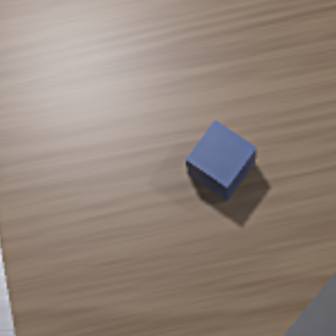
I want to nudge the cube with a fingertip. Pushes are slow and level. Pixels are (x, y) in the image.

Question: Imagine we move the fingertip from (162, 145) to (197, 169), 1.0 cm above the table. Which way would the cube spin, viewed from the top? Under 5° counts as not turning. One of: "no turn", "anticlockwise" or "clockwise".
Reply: anticlockwise
